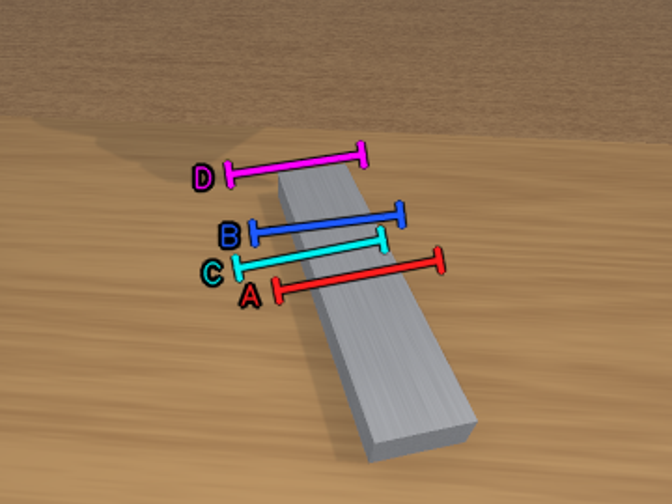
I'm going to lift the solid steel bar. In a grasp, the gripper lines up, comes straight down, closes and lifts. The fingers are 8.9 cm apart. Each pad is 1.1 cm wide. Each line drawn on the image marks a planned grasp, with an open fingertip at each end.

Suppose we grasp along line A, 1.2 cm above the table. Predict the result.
It's held firmly, and lifts cleanly.
